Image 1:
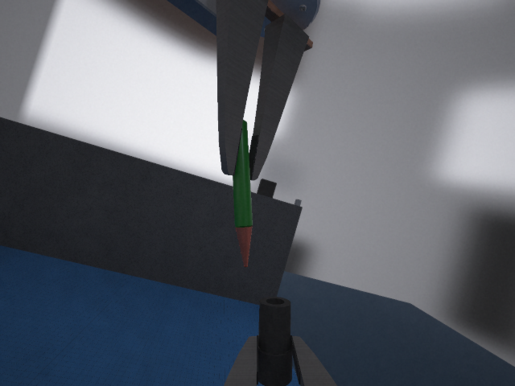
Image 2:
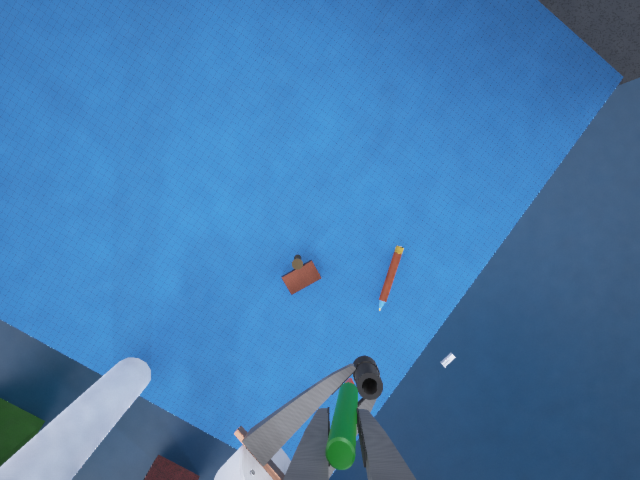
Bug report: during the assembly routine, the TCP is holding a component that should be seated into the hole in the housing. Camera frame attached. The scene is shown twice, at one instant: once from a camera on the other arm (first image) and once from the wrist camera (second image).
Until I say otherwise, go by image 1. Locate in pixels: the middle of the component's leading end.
[245, 266]
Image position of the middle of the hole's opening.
[275, 301]
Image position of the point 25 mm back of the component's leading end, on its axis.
[244, 230]
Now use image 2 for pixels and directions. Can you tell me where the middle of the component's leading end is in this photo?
[350, 379]
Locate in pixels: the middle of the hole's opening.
[369, 386]
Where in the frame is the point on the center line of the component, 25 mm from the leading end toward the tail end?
[348, 390]
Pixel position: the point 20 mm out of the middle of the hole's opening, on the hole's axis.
[372, 396]
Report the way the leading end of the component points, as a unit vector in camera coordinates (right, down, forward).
[0.14, 0.16, 0.98]
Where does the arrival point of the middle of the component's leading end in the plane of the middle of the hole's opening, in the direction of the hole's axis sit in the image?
[349, 369]
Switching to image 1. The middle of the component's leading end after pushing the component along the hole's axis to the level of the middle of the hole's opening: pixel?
[244, 301]
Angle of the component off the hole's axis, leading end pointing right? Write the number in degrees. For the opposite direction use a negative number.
5
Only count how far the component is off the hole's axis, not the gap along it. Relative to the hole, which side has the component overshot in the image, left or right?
Left
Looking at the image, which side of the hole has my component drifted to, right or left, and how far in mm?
Left, 21.2 mm
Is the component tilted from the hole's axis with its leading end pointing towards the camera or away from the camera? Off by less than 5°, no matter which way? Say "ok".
ok
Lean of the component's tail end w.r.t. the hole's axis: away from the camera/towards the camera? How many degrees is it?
2° towards
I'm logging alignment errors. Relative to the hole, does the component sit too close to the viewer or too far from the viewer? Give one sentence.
It sits too close to the viewer.
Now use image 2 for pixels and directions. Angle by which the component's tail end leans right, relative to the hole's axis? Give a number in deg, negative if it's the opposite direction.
-4
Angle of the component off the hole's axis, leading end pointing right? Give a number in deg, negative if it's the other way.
4
